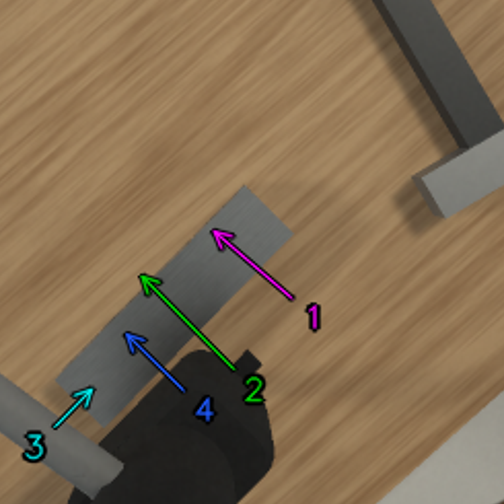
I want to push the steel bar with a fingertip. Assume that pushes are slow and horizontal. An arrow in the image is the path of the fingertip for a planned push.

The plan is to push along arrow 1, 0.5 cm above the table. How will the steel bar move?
It slides, and turns counterclockwise by about 20° (seen from above).
